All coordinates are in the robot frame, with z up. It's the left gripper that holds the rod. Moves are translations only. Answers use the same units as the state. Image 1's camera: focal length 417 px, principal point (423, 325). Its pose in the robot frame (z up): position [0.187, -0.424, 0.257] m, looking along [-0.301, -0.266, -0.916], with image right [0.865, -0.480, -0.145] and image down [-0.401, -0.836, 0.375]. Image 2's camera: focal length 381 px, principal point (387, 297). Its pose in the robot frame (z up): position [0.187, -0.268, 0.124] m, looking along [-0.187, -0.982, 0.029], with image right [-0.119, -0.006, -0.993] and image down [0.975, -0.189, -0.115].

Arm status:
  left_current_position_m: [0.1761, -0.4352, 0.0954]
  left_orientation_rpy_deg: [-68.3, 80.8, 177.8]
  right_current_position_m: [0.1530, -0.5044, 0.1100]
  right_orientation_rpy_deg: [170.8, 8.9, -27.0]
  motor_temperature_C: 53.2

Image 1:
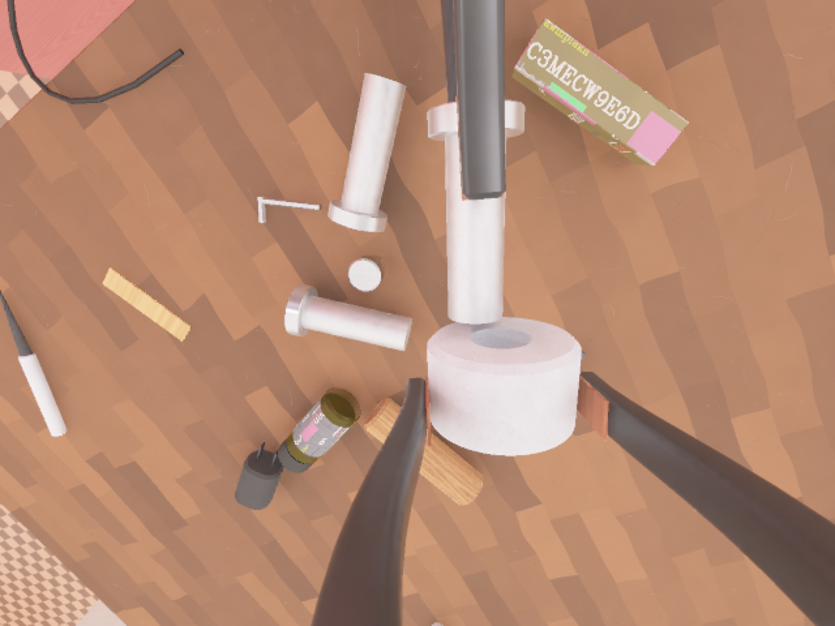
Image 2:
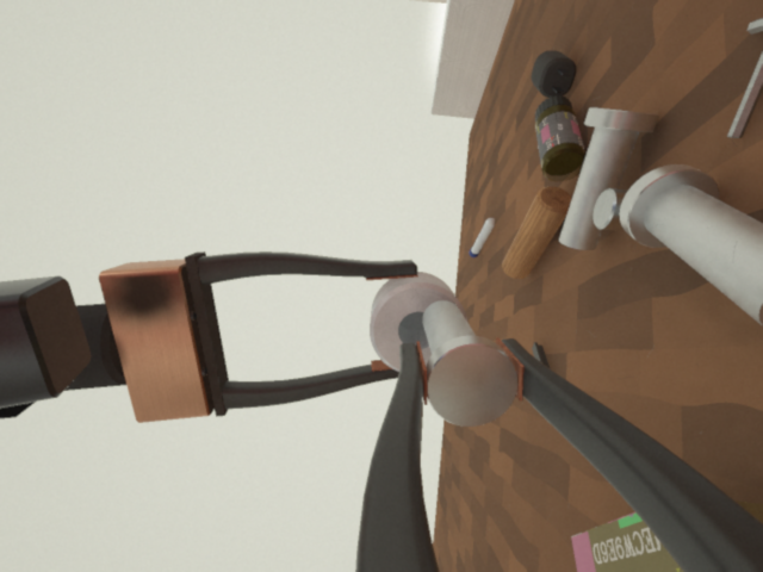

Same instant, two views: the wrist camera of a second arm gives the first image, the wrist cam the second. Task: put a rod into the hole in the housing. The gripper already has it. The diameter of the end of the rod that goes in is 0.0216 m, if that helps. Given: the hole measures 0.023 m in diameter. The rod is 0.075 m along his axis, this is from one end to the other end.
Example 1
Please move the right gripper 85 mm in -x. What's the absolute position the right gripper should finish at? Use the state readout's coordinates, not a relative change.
[0.0680, -0.5044, 0.1100]
